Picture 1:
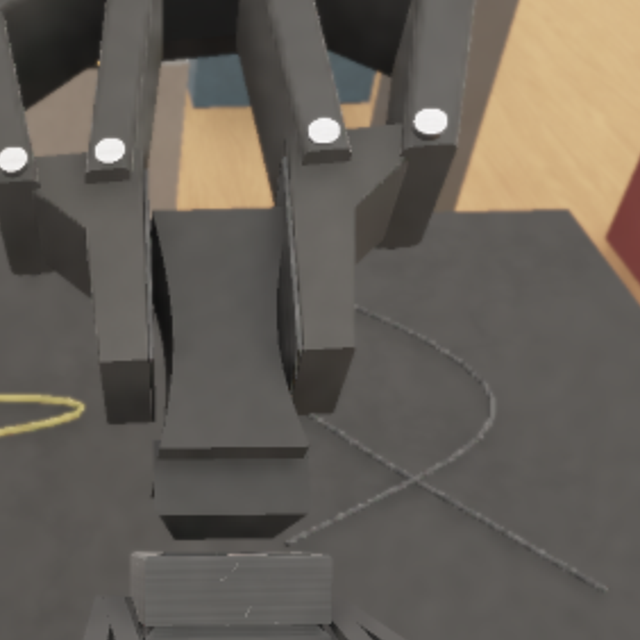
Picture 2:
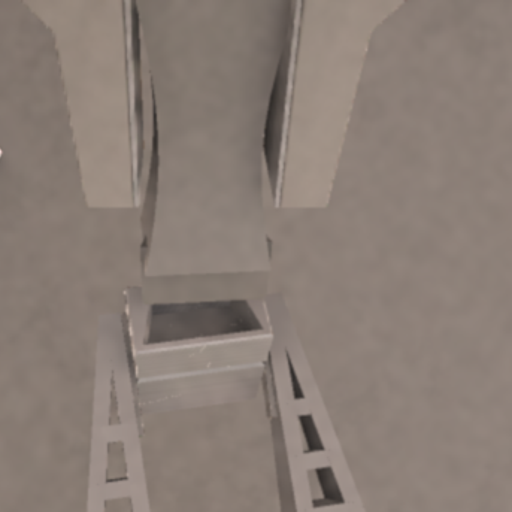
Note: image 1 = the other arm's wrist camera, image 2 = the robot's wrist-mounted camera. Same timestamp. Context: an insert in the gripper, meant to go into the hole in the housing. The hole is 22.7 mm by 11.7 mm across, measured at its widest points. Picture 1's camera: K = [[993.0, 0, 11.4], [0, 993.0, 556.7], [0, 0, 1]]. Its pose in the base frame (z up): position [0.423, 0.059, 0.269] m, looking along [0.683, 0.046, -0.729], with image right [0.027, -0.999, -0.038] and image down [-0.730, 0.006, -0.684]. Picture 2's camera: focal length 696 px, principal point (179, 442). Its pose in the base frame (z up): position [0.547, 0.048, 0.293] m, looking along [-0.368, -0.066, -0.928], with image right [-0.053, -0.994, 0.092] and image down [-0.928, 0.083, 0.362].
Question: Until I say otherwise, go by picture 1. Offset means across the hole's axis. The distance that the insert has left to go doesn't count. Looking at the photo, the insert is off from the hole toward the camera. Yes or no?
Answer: No
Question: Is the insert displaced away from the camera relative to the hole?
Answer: Yes
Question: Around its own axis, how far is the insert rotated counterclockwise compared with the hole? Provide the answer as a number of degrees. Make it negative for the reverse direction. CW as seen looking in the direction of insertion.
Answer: -5
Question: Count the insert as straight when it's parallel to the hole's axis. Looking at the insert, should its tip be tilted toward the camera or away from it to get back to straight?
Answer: away
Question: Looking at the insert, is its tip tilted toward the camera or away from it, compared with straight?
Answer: toward
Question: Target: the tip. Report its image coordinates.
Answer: (227, 527)
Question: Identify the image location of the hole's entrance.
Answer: (226, 553)
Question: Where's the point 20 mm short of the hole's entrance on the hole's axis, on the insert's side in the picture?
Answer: (226, 414)
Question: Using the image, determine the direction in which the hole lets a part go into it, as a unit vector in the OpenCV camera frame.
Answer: [0.01, 1.00, 0.04]
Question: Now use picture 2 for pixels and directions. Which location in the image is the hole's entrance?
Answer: (198, 310)
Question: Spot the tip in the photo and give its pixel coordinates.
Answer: (201, 284)
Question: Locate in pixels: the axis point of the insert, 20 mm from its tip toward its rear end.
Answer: (204, 179)
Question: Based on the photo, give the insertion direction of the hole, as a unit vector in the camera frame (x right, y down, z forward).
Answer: [-0.03, 0.39, 0.92]
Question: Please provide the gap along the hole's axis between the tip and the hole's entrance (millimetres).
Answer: 3.8
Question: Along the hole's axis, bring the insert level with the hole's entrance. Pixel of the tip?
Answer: (200, 296)
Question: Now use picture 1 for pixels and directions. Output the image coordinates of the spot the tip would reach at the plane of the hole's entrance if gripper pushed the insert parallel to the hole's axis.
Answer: (227, 553)
